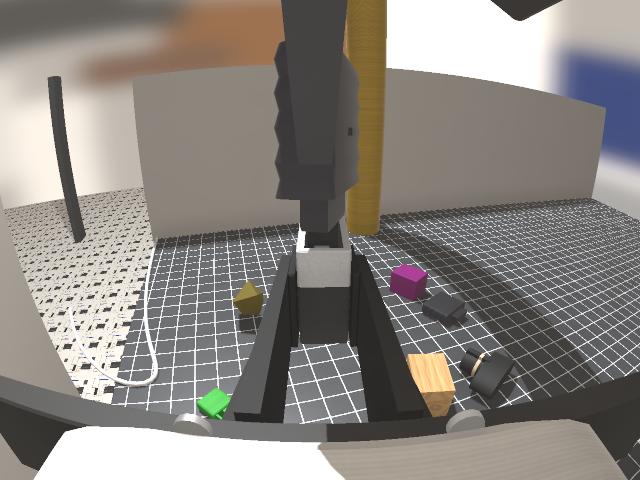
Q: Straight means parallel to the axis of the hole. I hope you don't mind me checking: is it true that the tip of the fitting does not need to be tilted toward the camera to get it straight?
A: Yes

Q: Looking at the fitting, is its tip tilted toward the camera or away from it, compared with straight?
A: toward

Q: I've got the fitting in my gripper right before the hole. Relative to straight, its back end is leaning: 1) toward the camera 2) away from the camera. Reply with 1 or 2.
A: 2

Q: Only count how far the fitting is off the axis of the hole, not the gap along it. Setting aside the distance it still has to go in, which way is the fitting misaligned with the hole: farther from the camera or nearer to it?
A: Nearer
